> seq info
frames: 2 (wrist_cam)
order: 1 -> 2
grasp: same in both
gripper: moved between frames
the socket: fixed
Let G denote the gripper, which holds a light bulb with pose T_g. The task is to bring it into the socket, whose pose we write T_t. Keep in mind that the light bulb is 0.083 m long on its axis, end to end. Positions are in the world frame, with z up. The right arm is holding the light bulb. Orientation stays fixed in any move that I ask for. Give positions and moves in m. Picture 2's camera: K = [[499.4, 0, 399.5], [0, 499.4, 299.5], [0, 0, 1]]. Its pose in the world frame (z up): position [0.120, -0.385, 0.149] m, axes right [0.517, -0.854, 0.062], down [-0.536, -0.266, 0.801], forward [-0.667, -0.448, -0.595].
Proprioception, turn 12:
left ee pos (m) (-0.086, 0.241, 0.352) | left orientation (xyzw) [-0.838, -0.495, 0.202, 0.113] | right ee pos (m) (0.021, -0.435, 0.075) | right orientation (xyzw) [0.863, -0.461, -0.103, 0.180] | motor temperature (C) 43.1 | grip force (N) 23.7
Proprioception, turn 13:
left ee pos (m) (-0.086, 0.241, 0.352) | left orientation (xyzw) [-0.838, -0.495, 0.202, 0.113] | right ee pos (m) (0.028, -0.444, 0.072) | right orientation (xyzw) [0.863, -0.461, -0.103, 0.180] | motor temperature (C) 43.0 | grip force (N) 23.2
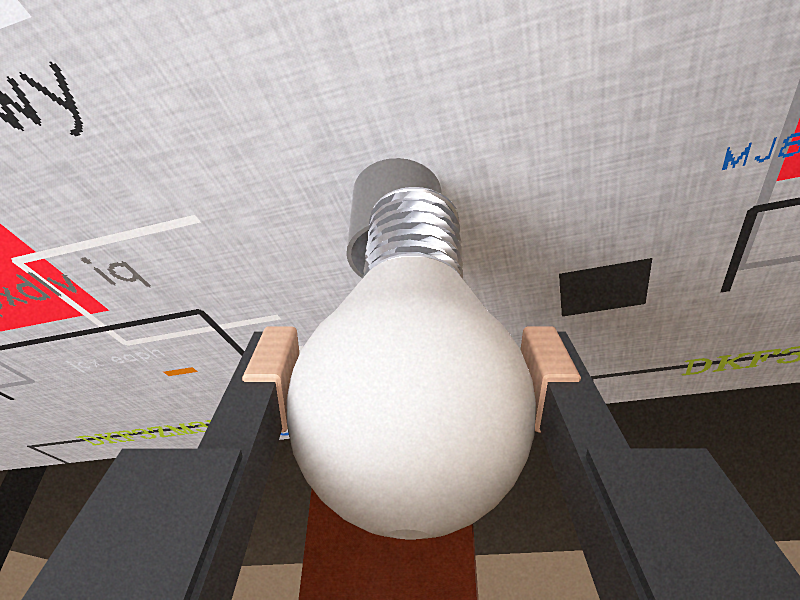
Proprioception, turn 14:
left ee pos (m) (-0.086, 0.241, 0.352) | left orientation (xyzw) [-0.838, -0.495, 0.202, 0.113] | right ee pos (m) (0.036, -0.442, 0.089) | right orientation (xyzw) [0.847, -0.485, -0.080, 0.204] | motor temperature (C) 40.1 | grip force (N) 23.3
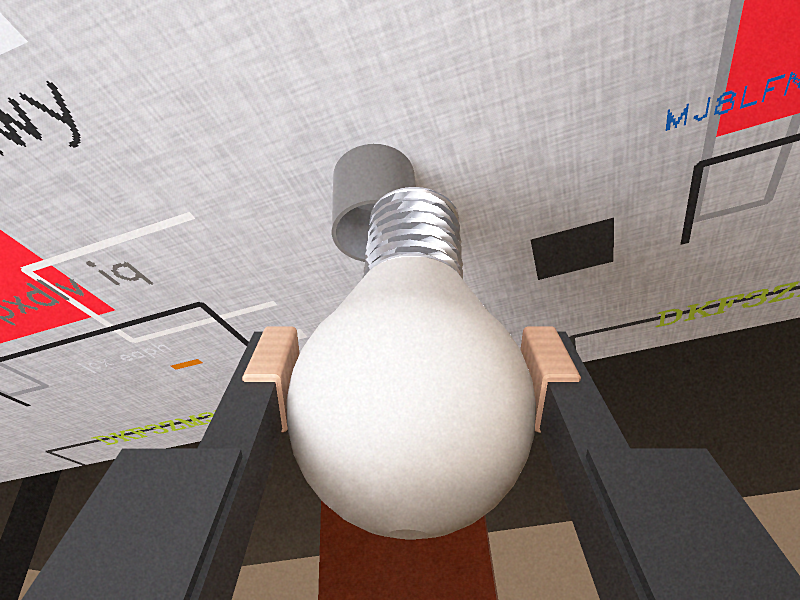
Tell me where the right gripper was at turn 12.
(0.021, -0.435, 0.075)
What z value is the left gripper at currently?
0.352
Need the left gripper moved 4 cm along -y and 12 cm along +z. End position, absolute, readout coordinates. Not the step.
(-0.086, 0.201, 0.472)
